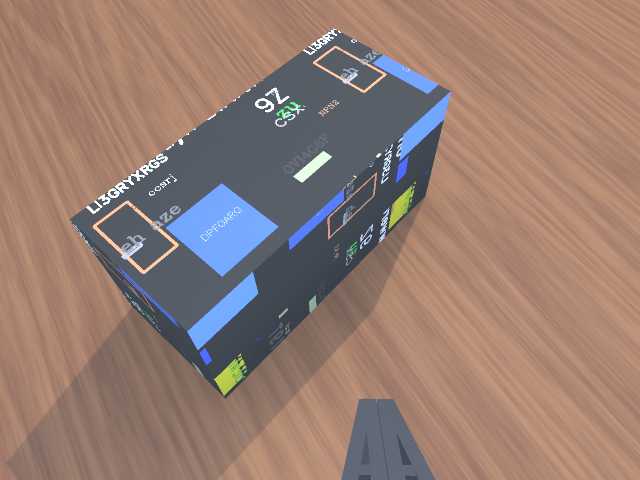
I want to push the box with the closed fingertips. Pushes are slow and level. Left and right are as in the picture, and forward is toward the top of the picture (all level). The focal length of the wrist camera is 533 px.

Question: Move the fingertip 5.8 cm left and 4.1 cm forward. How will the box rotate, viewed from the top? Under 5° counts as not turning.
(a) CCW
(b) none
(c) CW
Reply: c

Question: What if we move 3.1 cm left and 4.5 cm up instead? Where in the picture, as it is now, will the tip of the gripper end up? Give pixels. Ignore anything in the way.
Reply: (205, 359)
